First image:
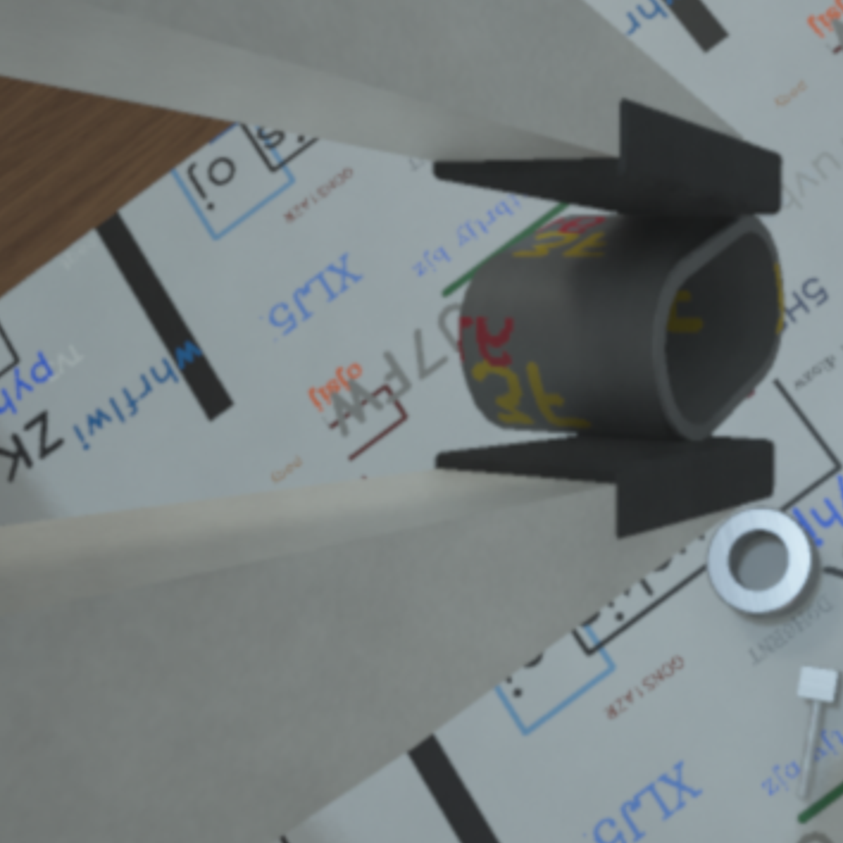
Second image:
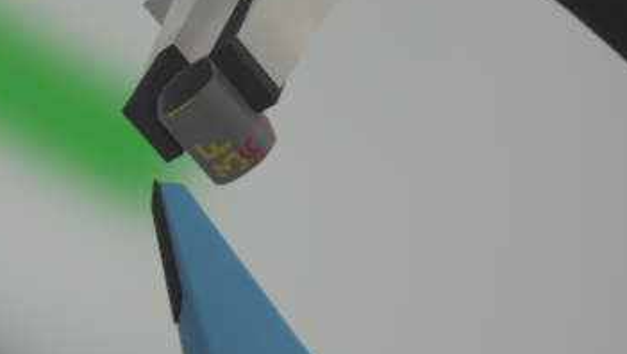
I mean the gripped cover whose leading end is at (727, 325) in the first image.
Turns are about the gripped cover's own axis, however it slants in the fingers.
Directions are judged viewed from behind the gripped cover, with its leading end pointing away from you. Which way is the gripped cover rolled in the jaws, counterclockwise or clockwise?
Clockwise

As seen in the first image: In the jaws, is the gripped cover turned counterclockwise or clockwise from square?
Counterclockwise

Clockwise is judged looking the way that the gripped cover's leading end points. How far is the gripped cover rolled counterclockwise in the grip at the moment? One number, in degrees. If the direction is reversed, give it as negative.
-23

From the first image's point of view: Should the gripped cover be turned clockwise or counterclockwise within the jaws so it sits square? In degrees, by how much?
23° clockwise
